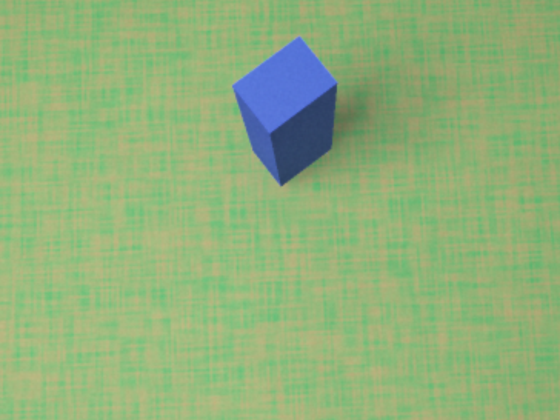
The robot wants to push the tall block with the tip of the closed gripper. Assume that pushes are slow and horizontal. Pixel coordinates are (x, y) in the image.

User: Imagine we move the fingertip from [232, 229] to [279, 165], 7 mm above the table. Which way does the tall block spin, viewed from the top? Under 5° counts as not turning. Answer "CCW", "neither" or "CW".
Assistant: neither
